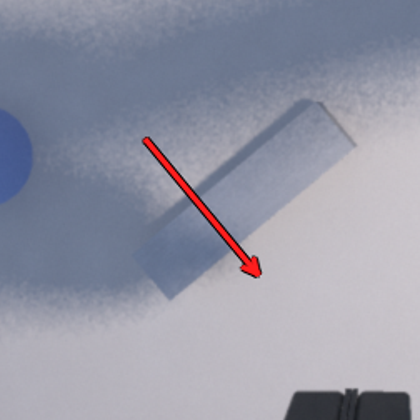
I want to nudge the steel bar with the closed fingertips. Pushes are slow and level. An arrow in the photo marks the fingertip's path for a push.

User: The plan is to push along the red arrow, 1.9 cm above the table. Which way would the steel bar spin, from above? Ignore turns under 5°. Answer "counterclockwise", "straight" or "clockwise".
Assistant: counterclockwise
